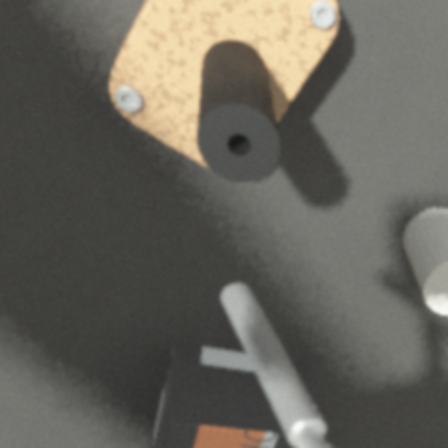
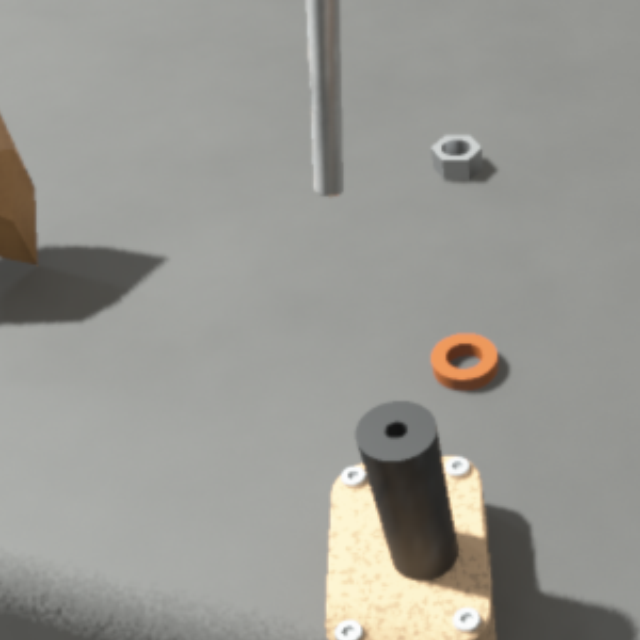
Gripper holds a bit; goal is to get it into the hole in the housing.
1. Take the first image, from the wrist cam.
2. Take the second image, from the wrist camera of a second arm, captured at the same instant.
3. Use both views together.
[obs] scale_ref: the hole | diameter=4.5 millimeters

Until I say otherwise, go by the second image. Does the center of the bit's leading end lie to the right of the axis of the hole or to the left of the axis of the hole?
Left
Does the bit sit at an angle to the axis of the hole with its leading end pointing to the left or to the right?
Left
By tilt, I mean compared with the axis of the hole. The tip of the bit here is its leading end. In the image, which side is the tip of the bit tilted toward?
Left
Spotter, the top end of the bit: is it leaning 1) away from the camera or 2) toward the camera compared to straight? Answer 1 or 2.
1
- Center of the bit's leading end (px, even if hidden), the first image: (236, 295)
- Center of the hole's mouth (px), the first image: (239, 145)
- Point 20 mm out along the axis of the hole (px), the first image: (241, 190)
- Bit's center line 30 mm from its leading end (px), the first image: (309, 437)
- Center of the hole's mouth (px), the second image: (396, 430)
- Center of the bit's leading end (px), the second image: (328, 191)
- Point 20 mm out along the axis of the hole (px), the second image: (378, 354)
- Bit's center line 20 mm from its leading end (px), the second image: (324, 46)
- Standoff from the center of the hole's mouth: 53.0 mm
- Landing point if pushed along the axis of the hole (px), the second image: (388, 431)
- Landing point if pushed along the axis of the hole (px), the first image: (231, 141)
